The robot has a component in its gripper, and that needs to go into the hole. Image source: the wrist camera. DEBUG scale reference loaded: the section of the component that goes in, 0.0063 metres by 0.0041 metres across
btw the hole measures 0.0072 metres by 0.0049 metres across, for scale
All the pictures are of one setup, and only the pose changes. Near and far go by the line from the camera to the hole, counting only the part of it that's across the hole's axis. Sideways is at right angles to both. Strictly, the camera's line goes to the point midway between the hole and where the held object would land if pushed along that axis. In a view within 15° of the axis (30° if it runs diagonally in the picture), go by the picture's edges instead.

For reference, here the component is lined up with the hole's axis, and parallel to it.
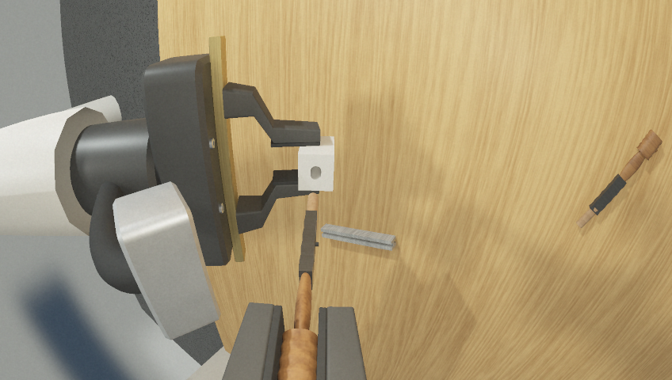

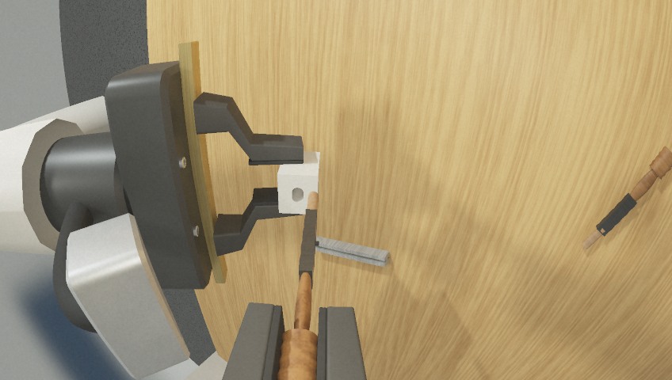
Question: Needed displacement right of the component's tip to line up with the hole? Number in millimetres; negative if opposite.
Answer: -6.6
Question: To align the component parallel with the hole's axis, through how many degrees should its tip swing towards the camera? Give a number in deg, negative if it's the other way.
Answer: -1
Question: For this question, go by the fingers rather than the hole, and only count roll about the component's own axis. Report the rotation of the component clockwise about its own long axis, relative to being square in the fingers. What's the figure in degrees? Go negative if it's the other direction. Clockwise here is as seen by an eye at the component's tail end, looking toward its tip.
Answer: 0

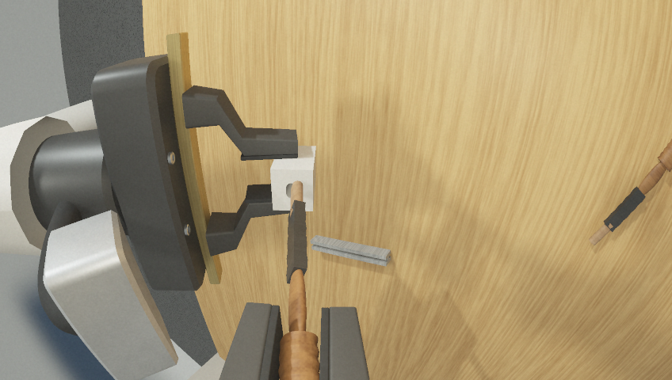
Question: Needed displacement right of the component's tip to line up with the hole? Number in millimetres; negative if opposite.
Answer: -1.5
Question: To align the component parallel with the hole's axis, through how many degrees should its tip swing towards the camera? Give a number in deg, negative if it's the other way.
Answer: -4
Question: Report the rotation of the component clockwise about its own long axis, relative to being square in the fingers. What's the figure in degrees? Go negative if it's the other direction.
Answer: 18

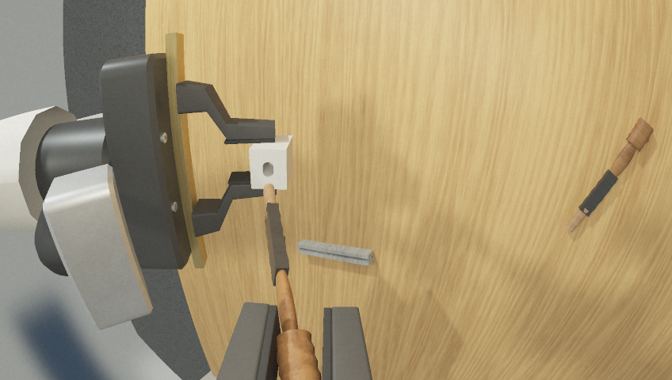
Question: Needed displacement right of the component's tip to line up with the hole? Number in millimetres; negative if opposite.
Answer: -3.8
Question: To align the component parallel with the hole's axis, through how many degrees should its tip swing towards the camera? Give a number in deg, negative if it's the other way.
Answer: -3
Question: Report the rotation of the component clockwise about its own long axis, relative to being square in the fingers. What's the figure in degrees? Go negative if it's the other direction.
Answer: 11

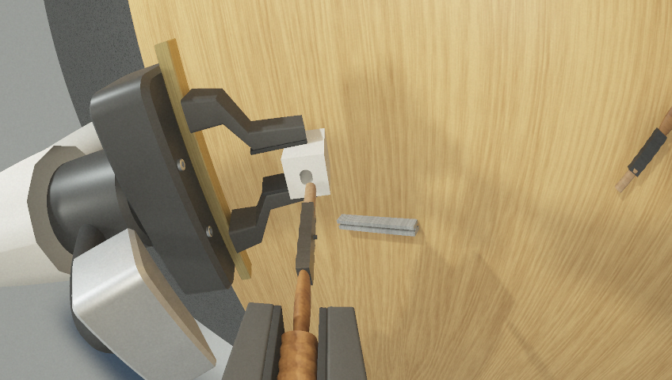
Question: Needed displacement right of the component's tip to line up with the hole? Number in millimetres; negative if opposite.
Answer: -2.2
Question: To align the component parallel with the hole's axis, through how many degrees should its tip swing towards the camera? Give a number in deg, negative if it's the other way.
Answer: 0
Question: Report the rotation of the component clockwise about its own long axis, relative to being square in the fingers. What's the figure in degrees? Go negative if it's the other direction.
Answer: -7

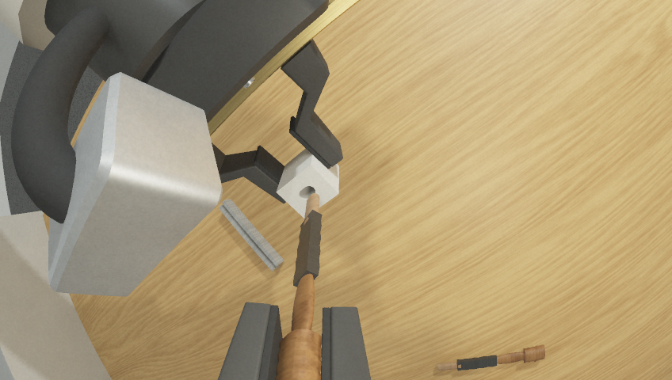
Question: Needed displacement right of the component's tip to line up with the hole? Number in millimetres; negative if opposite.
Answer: -2.8
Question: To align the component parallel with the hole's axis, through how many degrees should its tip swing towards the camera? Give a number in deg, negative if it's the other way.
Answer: 1
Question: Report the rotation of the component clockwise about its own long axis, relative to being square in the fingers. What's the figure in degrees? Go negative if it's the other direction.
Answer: 31

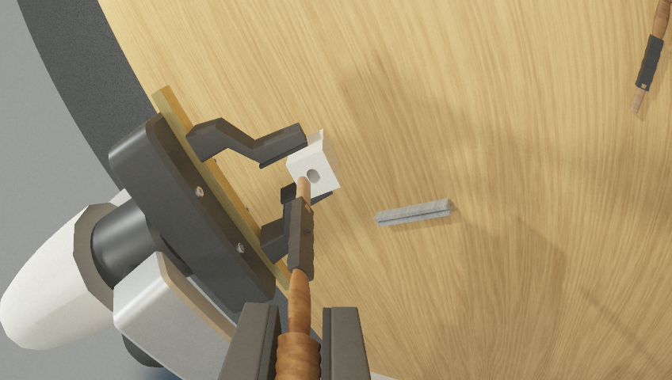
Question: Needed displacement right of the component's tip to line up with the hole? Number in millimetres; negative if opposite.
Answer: 3.5
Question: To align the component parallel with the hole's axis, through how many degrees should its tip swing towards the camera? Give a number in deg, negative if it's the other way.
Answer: -5
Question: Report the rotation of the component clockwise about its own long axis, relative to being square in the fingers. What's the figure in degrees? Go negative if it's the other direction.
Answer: -30

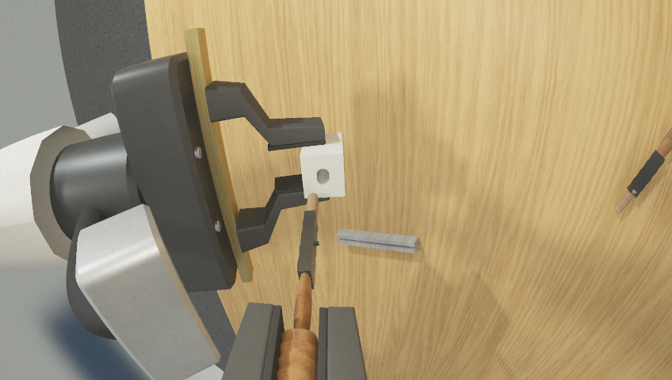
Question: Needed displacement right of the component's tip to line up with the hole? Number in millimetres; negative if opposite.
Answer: 3.2
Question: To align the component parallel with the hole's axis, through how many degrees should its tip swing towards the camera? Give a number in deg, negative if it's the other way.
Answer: 0
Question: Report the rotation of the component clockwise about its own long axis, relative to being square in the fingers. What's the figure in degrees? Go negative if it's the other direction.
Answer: -7
